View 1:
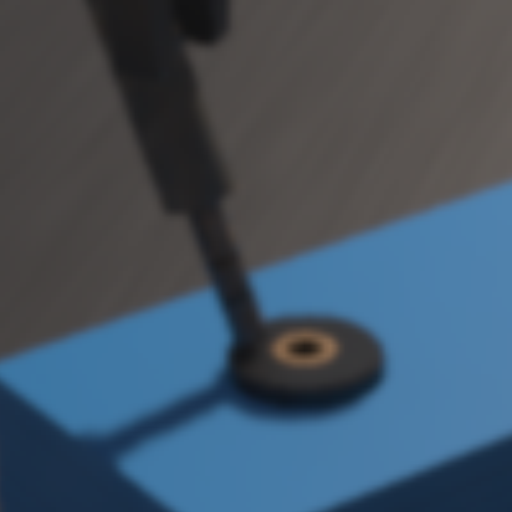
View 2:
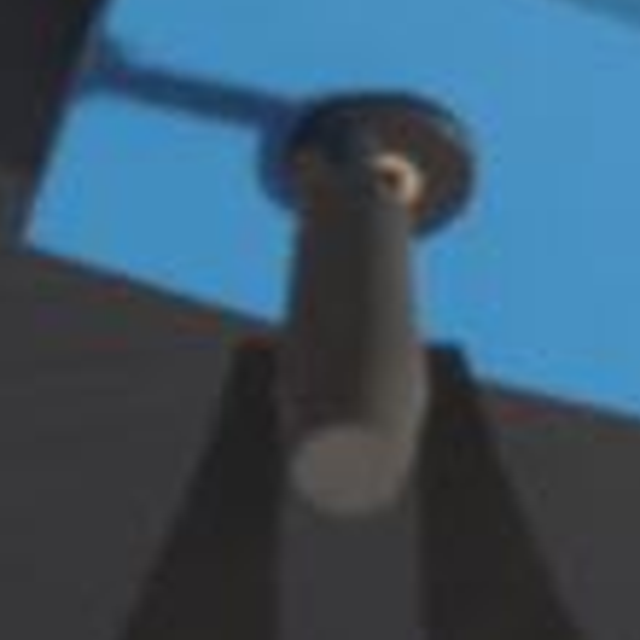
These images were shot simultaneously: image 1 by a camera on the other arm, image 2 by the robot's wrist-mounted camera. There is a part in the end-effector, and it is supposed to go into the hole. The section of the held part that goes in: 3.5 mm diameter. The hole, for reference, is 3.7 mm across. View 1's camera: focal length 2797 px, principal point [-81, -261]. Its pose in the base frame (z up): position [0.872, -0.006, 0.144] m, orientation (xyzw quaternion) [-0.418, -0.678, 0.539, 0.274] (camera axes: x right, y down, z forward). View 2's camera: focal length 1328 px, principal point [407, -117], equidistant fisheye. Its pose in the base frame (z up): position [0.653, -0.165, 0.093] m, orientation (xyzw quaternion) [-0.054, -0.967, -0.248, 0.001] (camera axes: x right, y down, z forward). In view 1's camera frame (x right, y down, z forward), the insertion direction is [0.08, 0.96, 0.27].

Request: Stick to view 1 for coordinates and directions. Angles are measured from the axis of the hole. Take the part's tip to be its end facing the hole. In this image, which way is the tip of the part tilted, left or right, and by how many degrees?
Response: Right, 17 degrees
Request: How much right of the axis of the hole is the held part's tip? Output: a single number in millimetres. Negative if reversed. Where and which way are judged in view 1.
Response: -5
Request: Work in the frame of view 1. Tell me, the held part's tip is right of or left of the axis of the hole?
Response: left
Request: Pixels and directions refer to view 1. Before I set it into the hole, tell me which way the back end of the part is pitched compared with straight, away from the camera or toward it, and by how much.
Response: Away from the camera by 11°
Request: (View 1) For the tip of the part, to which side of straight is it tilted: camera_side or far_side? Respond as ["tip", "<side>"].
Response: ["tip", "camera_side"]
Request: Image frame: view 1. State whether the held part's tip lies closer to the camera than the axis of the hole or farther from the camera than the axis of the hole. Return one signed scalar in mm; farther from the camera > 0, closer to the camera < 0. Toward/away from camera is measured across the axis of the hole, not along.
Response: 1
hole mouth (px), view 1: [304, 348]
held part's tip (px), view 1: [253, 341]
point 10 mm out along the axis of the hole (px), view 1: [300, 248]
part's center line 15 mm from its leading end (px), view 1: [196, 189]
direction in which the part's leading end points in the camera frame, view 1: [0.35, 0.94, 0.04]
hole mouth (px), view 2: [380, 183]
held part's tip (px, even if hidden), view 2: [353, 144]
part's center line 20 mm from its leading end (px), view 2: [351, 260]
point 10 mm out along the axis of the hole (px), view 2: [382, 279]
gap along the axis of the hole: 1 mm
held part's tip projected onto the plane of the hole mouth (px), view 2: [353, 139]
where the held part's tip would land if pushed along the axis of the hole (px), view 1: [253, 347]
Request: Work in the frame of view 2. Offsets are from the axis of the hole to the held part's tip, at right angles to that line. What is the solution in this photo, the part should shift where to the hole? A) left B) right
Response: B
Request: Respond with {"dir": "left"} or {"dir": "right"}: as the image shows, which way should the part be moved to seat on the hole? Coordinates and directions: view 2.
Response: {"dir": "right"}
